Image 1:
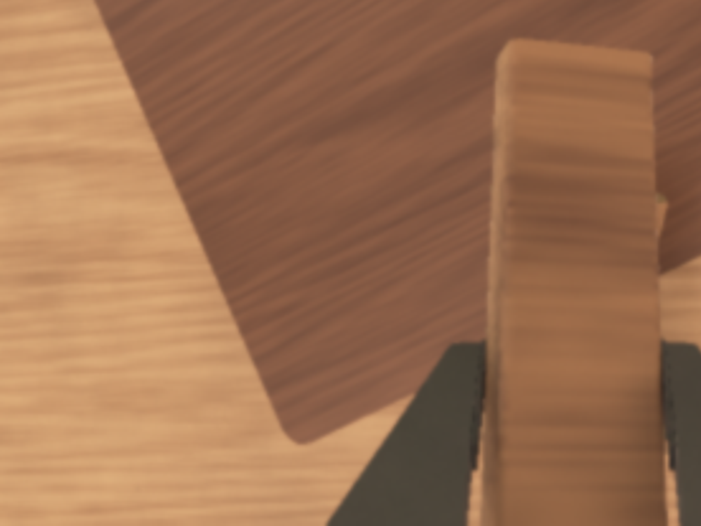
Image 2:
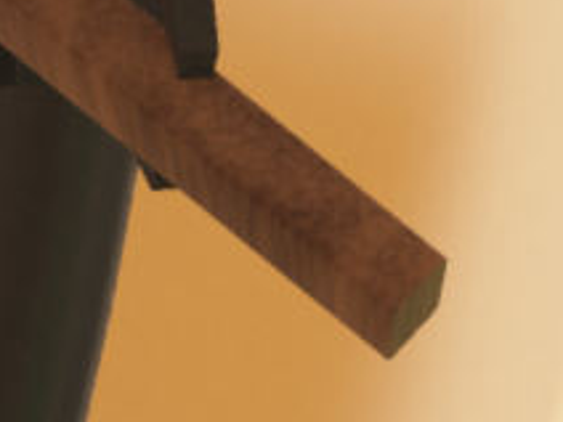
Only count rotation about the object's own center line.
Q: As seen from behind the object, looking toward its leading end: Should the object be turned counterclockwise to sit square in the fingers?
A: yes
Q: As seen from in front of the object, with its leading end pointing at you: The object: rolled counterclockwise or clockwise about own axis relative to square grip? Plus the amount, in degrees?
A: counterclockwise, 16 deg
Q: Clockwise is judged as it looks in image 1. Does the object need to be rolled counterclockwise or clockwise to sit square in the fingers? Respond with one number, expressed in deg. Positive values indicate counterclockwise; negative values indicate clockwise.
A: 16
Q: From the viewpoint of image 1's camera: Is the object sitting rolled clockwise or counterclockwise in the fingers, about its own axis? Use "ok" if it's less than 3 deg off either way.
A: clockwise
